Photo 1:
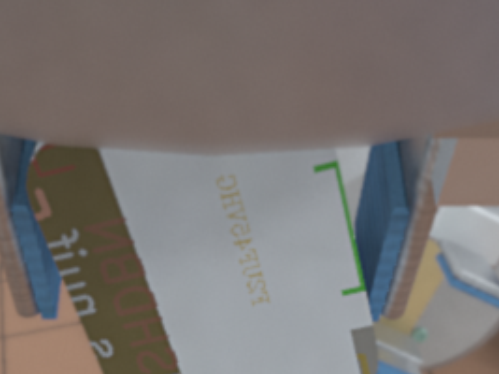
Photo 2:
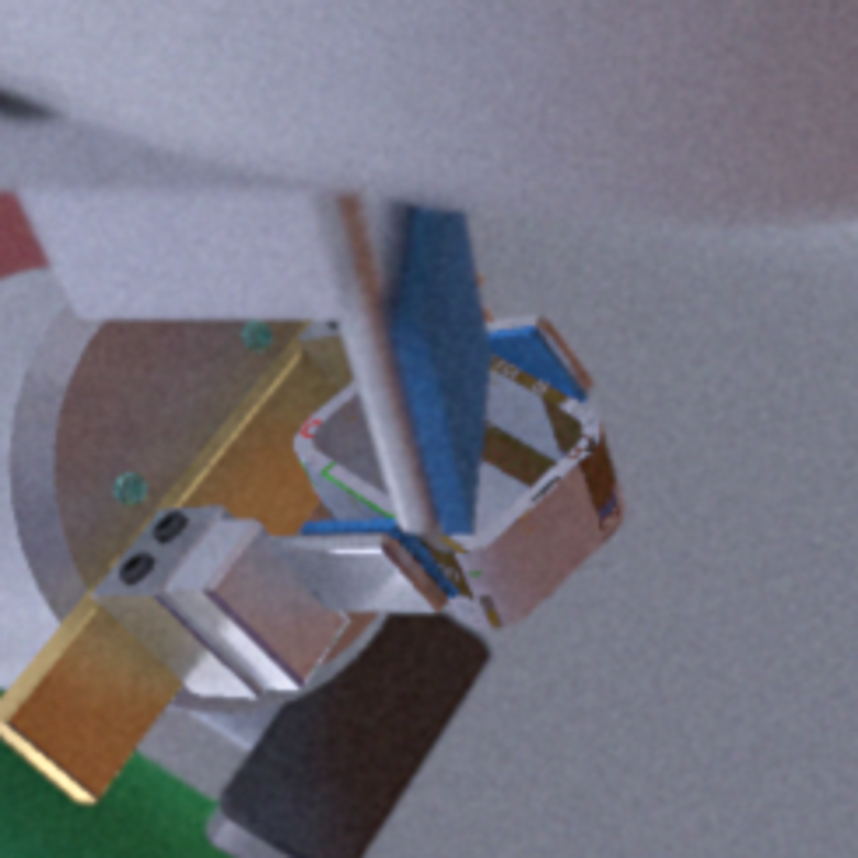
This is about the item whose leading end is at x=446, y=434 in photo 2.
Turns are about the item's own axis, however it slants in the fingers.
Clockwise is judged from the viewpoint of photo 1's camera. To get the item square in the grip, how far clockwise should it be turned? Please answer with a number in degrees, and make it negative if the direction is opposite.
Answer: +15
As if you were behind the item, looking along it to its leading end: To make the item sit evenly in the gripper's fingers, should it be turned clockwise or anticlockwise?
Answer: clockwise
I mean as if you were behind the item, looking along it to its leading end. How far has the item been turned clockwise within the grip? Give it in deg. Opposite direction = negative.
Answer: -15
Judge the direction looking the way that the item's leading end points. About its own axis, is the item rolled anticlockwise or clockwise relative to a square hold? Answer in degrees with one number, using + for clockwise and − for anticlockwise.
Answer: -15
